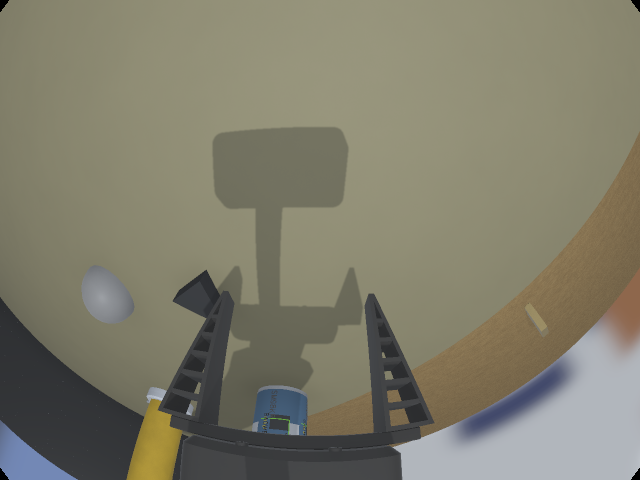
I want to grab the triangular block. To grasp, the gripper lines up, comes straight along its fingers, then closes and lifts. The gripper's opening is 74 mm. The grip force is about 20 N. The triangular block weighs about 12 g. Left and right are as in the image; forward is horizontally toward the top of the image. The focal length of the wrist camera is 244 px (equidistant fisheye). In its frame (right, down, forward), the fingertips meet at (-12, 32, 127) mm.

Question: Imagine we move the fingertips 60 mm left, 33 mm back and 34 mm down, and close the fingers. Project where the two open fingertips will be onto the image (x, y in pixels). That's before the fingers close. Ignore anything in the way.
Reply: (184, 294) and (271, 300)

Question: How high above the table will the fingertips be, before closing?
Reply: 6 mm

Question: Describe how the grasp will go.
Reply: A finger hits the triangular block on the way in.

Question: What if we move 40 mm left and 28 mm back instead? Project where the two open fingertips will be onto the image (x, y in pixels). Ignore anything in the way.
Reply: (187, 323) and (295, 332)

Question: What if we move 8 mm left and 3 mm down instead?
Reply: (219, 293) and (350, 296)

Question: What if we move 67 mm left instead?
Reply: (140, 289) and (243, 299)

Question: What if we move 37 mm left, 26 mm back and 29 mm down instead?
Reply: (203, 293) and (302, 298)
